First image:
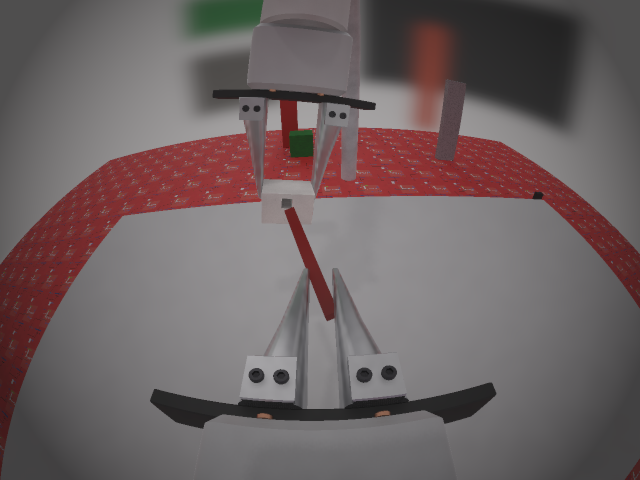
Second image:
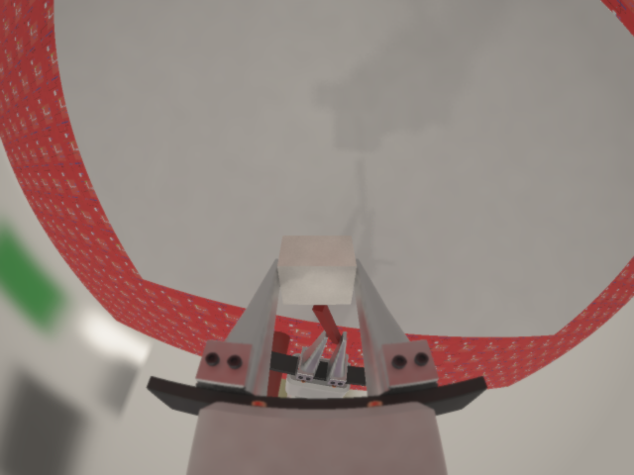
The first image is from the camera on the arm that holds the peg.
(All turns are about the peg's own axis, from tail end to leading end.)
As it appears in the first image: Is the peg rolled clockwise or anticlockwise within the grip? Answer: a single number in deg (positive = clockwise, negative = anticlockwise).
-10
